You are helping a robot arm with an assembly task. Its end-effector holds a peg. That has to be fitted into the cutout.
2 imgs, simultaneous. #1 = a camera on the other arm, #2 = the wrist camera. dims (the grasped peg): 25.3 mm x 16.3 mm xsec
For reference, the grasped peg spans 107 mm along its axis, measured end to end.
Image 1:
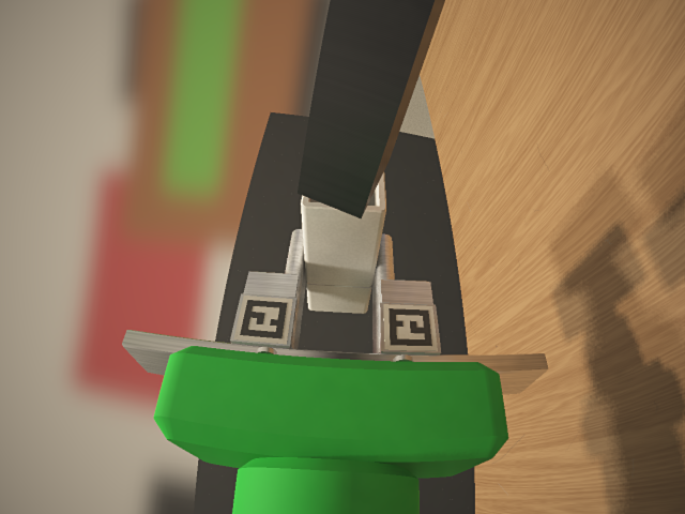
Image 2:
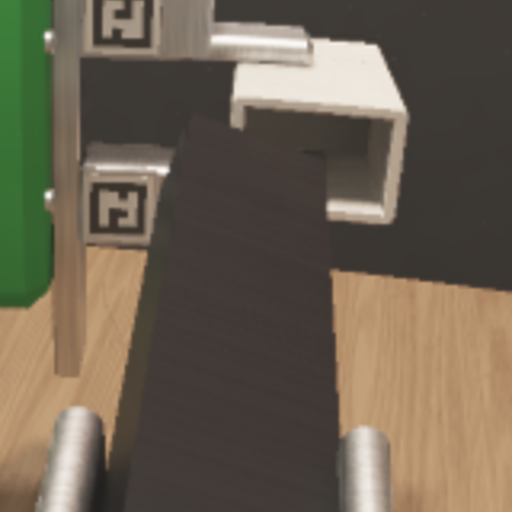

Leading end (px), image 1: (346, 176)
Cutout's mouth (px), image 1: (345, 171)
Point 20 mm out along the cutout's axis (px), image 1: (349, 114)
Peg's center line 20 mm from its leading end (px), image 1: (364, 110)
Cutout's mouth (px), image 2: (315, 161)
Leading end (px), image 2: (241, 173)
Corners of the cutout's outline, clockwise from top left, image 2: (245, 108), (394, 120), (382, 213), (238, 201)
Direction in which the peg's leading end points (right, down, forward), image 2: [0.05, -0.69, 0.72]
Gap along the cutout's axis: 9.4 mm
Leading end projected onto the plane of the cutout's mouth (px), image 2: (242, 157)
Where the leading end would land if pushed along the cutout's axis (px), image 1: (345, 202)
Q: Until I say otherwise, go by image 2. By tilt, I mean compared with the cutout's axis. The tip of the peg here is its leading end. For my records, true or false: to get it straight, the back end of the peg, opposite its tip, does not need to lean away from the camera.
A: True
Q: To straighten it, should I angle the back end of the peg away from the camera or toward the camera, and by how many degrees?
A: Toward the camera, 9 degrees
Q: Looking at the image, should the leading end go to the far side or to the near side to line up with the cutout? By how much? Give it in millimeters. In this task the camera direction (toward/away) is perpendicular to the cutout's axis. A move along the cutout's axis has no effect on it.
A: 1.1 mm to the far side
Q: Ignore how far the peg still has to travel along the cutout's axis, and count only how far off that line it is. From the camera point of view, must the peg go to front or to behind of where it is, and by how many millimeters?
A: To behind, 1.1 mm
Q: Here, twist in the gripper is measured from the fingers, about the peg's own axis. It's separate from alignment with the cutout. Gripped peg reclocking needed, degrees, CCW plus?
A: +18°
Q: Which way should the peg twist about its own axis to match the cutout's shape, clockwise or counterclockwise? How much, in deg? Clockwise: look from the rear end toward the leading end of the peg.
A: 18° counterclockwise
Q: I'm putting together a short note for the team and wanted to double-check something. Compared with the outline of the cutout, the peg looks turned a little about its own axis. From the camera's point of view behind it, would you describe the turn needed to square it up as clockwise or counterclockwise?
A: Counterclockwise
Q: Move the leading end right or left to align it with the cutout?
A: Right
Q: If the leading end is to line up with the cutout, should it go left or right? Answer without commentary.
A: Right
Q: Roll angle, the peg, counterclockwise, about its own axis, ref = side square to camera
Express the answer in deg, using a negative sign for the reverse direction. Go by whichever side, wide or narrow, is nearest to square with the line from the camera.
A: -18
